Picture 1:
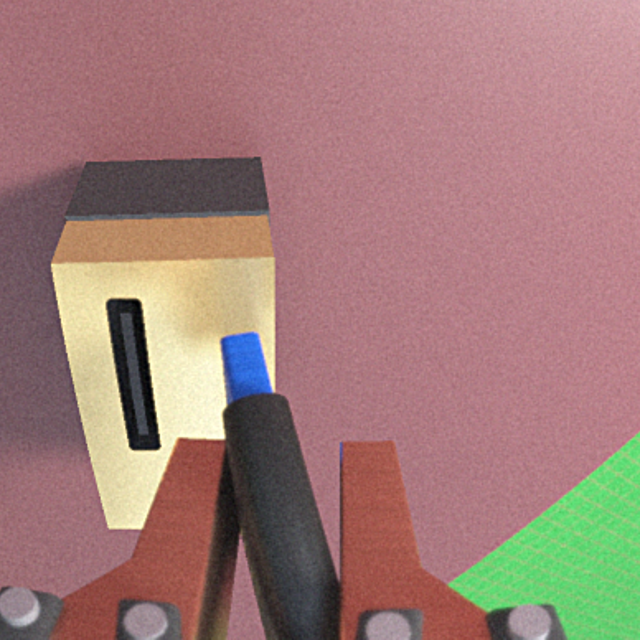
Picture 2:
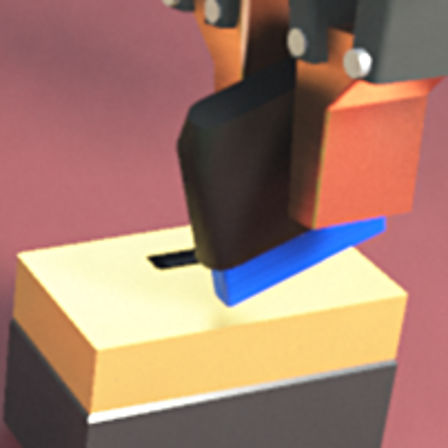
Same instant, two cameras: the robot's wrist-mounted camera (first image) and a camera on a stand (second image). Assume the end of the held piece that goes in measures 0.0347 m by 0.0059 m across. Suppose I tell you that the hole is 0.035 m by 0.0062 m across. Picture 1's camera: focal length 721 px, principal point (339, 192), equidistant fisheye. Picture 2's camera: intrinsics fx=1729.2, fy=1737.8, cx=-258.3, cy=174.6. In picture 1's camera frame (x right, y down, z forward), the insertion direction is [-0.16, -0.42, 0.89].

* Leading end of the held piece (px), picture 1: (242, 391)
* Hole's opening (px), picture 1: (134, 381)
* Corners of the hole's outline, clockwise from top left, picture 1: (104, 298), (141, 297), (162, 450), (129, 451)
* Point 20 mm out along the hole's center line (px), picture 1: (126, 463)
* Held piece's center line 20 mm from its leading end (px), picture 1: (268, 503)
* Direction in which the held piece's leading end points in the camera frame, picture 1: [-0.26, -0.69, 0.68]
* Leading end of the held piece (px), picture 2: (299, 261)
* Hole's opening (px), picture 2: (229, 250)
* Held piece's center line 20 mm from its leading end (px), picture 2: (290, 184)
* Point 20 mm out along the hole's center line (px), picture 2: (241, 161)
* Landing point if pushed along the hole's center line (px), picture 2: (294, 295)
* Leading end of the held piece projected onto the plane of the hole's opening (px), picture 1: (240, 363)
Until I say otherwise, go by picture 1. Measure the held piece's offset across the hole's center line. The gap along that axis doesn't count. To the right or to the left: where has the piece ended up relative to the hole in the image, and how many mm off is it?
To the right, 18.4 mm
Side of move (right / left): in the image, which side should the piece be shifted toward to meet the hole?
Left
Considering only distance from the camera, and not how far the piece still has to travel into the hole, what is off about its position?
It is too close to the camera
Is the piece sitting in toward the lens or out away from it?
in
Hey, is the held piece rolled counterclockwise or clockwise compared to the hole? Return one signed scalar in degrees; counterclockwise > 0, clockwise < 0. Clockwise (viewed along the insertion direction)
2.5
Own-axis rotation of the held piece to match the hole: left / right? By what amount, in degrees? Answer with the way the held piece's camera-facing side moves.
2.5° right
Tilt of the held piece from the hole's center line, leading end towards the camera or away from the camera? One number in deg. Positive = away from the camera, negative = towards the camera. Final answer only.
-18.6
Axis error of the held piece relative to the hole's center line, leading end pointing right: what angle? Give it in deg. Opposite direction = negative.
-9.0
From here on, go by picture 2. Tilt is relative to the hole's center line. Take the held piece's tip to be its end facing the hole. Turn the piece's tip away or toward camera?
toward
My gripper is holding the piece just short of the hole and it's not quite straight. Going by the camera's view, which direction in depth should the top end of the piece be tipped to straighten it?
Away from the camera
